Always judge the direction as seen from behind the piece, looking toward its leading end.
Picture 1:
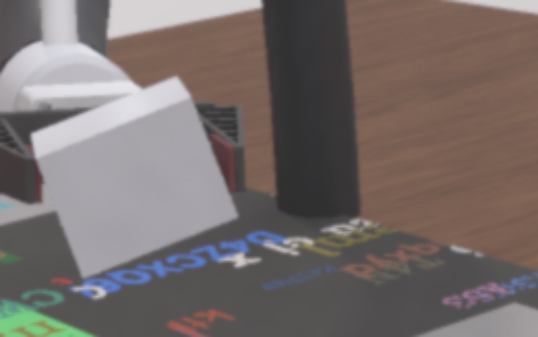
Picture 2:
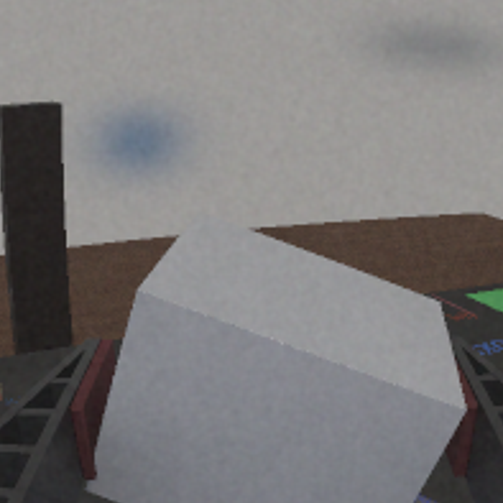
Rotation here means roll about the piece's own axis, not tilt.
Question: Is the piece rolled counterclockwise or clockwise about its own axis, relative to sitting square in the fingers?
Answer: clockwise
